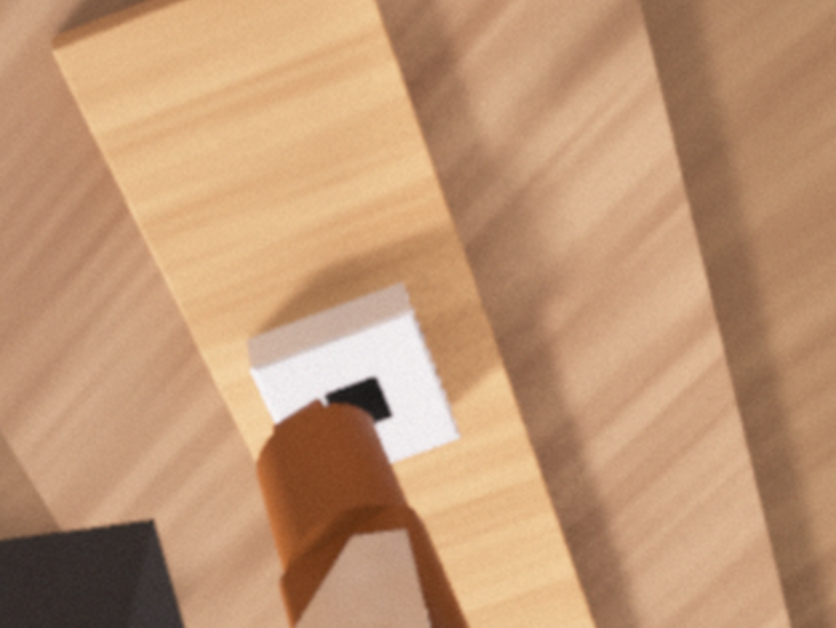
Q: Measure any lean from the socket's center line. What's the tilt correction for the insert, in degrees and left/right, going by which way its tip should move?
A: 4° right

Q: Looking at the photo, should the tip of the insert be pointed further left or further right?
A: It should be pointed further right.

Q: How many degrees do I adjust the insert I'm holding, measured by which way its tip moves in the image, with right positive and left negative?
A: 4°

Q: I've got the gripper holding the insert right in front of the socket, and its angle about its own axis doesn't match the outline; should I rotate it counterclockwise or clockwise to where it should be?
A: Rotate it 10° clockwise.

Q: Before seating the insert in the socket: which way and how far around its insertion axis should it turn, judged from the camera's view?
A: clockwise 10°

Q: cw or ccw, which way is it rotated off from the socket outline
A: ccw

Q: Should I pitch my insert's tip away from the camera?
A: No.

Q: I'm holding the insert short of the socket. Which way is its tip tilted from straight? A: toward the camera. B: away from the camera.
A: B

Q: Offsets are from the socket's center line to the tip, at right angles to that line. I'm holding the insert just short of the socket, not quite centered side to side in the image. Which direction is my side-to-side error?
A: Leftward.

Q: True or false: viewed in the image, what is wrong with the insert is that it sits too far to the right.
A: False

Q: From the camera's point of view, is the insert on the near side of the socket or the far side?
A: The near side.

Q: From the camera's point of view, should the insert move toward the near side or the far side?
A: Toward the far side.
